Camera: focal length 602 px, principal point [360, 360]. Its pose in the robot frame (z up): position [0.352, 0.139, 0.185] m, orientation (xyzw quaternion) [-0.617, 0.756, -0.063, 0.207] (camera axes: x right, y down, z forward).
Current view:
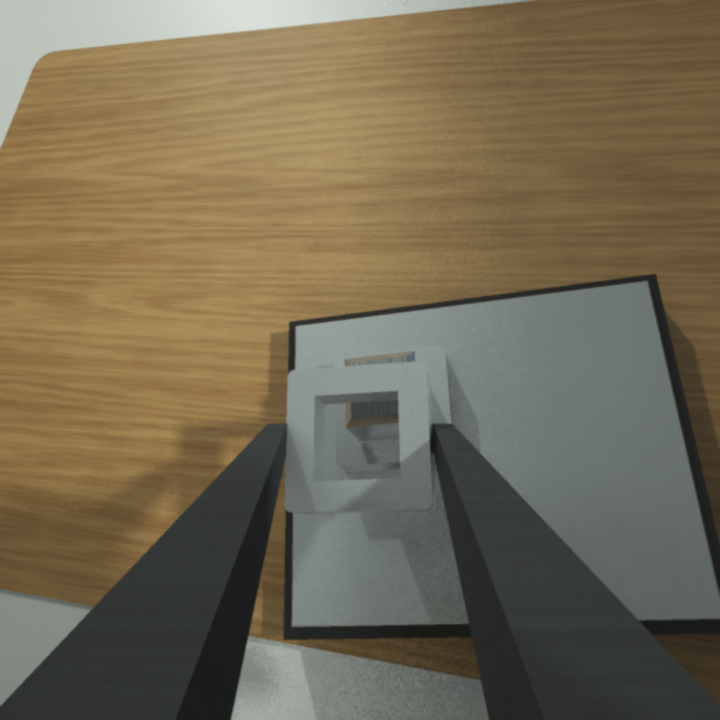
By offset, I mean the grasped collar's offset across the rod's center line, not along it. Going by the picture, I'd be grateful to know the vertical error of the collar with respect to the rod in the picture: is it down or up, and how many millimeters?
Down, 16.1 mm
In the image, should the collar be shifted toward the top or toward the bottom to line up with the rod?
Toward the top
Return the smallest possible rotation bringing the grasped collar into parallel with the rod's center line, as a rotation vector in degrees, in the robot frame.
[-2, 4, 0]
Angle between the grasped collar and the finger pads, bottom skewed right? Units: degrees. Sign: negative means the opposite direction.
11.3
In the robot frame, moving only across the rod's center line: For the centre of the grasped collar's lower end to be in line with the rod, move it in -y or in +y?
-y
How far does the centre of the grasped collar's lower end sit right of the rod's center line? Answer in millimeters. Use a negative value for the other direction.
-2.5
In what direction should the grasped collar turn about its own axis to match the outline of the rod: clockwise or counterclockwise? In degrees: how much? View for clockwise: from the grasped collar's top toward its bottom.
1.7° counterclockwise
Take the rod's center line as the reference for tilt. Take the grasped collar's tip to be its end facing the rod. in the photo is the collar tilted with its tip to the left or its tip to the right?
left
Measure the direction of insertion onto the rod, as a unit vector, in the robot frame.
[0.00, 0.00, -1.00]
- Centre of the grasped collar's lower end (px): [363, 442]
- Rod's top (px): [379, 386]
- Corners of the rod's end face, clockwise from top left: [350, 362], [406, 356], [409, 411], [351, 417]
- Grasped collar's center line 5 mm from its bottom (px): [359, 438]
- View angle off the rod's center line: 21.8°
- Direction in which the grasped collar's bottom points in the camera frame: [0.20, 0.29, 0.94]
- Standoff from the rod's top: 6.7 mm
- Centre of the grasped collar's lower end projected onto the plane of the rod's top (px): [370, 448]
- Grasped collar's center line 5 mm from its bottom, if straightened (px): [359, 437]
